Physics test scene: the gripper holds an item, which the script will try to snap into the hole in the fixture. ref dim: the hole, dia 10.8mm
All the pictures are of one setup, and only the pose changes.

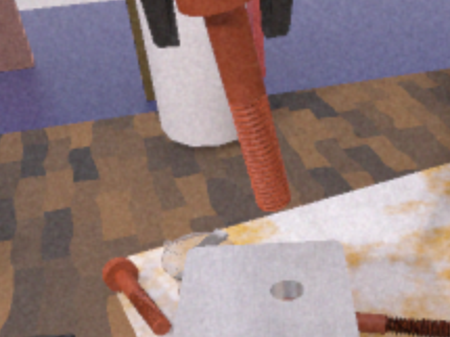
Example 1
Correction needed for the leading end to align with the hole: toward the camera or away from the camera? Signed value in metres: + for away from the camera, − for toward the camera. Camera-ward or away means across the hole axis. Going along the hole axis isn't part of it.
-0.0023

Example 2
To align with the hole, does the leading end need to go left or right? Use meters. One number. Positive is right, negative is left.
0.0022

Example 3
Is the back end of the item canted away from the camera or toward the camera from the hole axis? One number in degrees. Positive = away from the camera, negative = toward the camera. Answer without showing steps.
-7

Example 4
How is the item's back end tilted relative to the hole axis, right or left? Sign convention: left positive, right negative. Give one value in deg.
10
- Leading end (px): (274, 201)

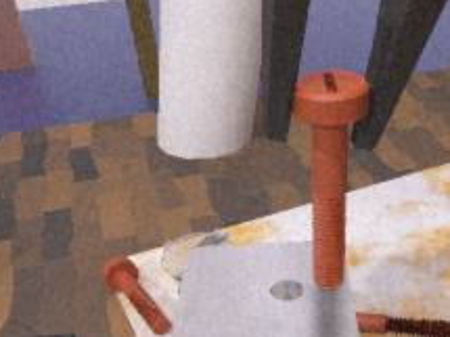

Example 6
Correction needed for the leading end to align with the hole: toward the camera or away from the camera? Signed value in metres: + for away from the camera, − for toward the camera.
-0.0025

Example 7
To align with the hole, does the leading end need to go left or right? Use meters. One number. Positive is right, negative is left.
-0.0132

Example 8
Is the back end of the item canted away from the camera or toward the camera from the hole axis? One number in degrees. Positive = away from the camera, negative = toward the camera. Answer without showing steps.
0

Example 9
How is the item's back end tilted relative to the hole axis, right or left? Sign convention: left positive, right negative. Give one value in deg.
0
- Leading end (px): (328, 280)

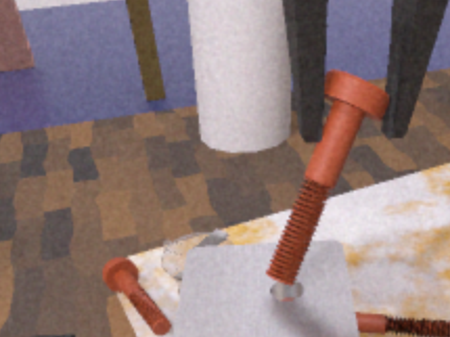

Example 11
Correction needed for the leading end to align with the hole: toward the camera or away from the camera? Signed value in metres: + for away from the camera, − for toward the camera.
0.0003

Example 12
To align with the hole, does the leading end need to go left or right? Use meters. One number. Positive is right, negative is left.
0.0022

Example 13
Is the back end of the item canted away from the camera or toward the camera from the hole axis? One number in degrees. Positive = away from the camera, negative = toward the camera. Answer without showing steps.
23

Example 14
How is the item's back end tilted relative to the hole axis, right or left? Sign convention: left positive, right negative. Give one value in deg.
-25
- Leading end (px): (279, 278)

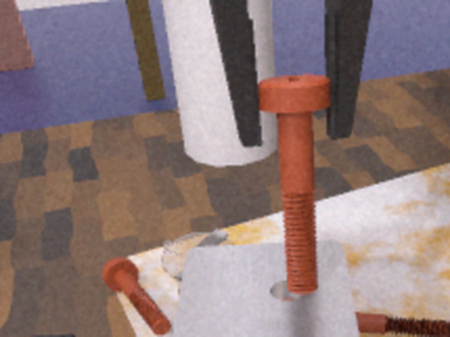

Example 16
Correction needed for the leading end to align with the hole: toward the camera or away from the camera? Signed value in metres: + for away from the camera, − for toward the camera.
0.0008

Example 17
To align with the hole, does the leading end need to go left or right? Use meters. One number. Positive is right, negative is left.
-0.0049

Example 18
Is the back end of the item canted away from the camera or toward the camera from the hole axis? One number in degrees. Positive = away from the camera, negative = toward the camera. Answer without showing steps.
12

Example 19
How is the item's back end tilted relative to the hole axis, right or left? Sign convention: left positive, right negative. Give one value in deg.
1
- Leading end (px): (302, 288)

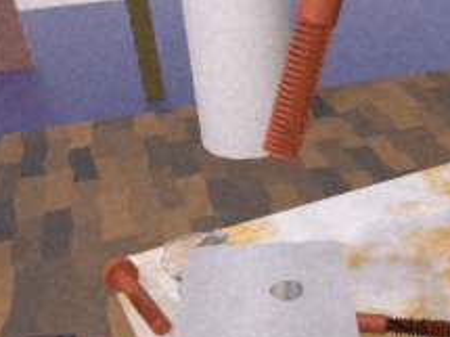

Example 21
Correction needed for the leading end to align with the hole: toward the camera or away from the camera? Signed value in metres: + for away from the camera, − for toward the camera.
0.0003

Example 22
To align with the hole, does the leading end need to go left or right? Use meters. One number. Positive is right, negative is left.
0.0002

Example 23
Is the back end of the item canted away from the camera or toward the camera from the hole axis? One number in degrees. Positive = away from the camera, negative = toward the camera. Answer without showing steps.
7

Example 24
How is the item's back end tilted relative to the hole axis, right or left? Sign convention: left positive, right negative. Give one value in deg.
-19
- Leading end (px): (279, 152)

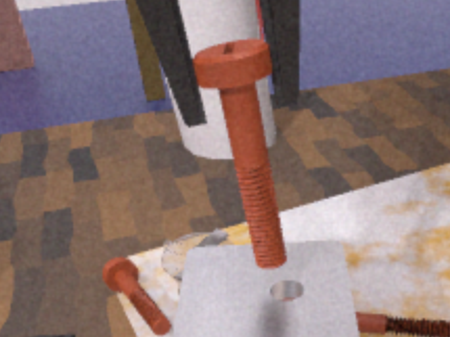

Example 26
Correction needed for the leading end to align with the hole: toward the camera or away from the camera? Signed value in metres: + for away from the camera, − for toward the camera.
-0.0025

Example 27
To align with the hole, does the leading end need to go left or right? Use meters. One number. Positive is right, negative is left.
0.0043

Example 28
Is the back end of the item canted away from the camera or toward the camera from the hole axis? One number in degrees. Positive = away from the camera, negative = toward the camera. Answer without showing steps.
5

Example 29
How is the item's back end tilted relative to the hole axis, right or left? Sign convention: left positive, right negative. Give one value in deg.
6
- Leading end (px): (271, 261)

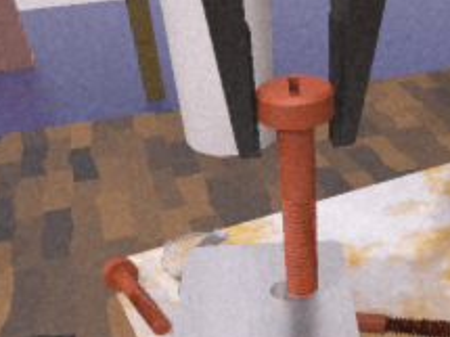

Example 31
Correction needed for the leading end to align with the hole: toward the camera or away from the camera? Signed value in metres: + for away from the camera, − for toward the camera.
0.0027

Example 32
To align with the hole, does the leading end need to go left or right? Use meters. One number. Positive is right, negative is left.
-0.0048

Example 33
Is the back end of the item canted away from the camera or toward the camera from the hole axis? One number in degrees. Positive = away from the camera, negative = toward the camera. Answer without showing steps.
0

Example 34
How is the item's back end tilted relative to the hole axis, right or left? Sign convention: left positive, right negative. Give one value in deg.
1
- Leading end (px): (302, 288)

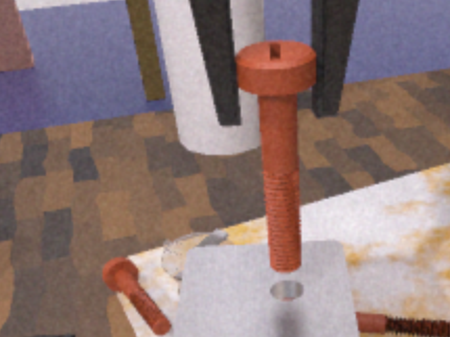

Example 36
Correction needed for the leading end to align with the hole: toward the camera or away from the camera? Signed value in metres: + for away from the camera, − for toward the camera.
0.0000

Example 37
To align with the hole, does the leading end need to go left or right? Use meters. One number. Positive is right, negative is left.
0.0000

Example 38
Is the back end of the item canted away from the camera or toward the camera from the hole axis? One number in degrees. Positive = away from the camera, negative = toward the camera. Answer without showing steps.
0

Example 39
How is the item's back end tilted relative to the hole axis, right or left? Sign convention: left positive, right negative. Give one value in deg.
0
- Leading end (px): (285, 264)
